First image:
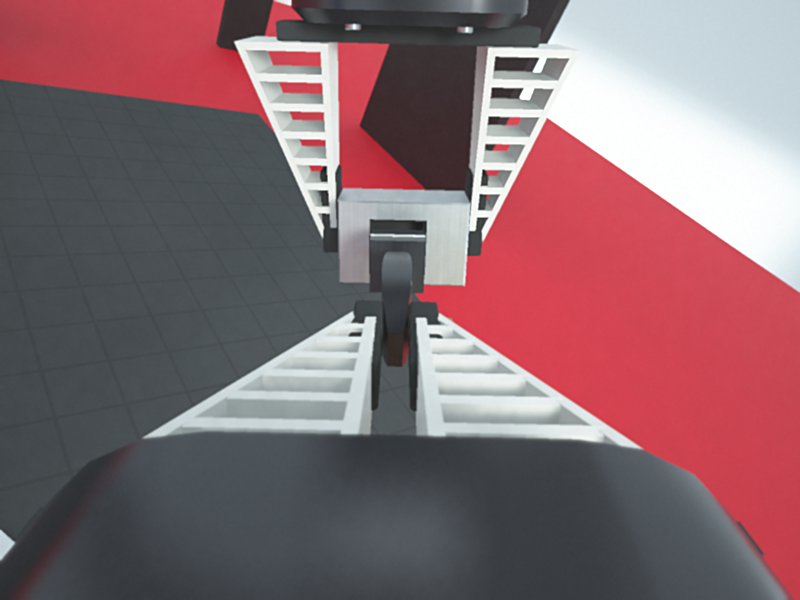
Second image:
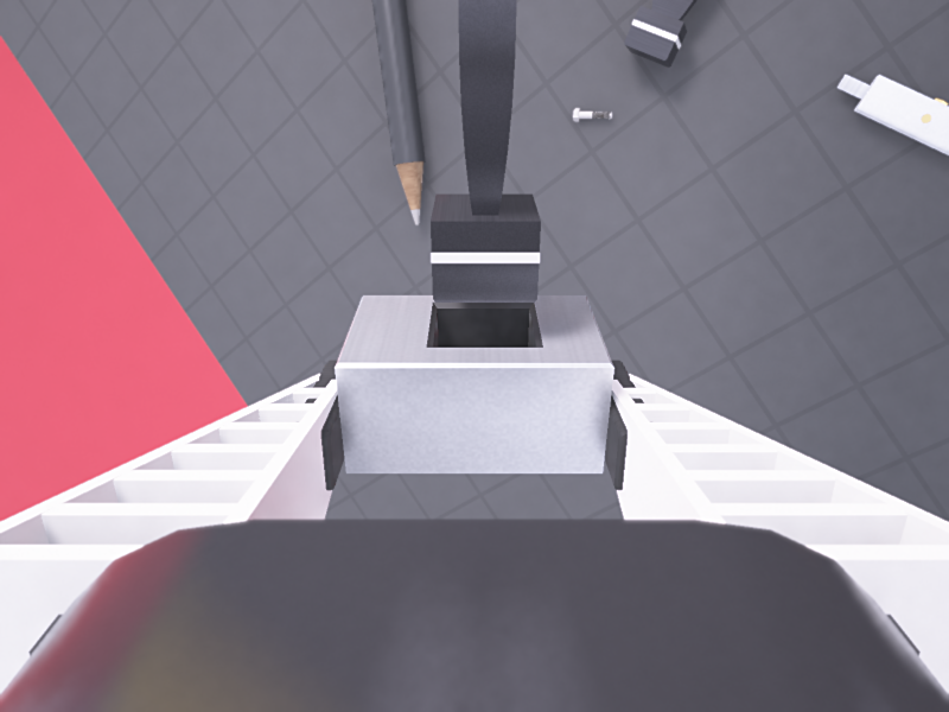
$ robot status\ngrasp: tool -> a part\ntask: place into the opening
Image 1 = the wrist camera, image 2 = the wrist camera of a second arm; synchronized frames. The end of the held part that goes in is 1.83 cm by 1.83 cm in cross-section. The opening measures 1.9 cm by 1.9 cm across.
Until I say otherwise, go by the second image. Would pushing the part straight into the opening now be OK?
Yes. It's lined up and straight, so guide it straight in.
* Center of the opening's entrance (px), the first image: x=397, y=247
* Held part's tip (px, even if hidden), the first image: x=397, y=254
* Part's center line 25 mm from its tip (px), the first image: x=396, y=277
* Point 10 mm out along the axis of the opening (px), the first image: x=397, y=255
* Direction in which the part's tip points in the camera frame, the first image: [0.00, -0.37, 0.93]
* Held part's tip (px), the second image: x=484, y=284
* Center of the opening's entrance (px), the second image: x=484, y=323
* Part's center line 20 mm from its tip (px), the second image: x=485, y=176
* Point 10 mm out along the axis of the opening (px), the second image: x=484, y=274
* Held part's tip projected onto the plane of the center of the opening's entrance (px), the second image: x=484, y=323
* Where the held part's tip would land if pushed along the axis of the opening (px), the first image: x=397, y=247

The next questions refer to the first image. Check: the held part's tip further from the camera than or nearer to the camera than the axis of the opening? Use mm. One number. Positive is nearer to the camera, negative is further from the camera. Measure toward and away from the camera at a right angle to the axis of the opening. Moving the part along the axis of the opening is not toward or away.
0.0
